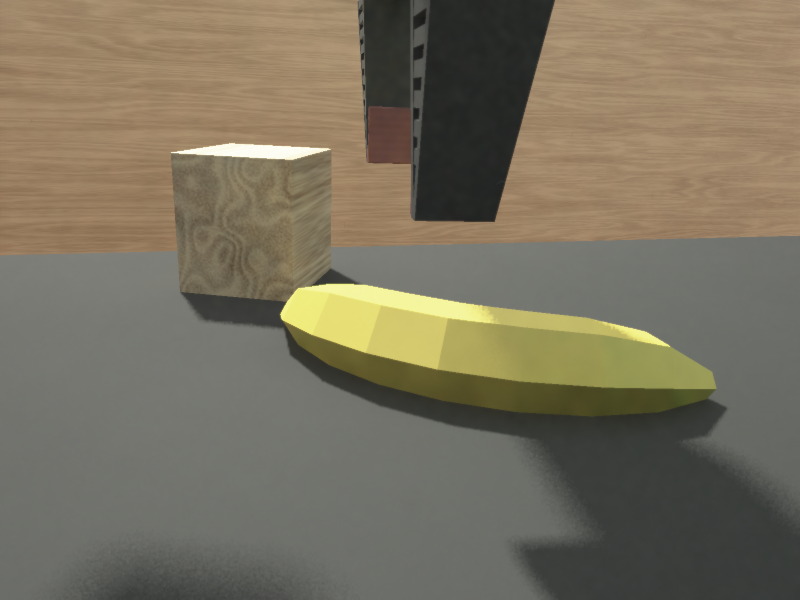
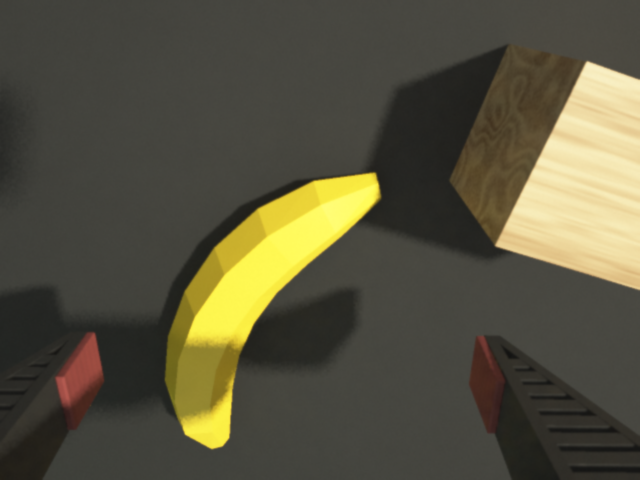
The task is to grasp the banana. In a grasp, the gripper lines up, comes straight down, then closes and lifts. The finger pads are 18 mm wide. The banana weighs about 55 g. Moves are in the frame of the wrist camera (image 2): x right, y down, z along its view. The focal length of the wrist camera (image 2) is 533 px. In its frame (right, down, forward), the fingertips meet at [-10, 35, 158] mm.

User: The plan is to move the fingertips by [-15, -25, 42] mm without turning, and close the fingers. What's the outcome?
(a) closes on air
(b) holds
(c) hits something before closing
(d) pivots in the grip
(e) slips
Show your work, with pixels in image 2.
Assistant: Open fingertips: [105, 264] and [399, 266]
Their height above the table: 8 mm
Way in: clear.
The fingers overlap it by 17 mm from their tips.
Width at the pads: 49 mm
Once gripped, the pads press on it head-on.
Weight: about 55 g
Center of mass: [236, 313], 20 mm horizontally from the middle of where it's gripped
The pads can hold that.
Answer: b
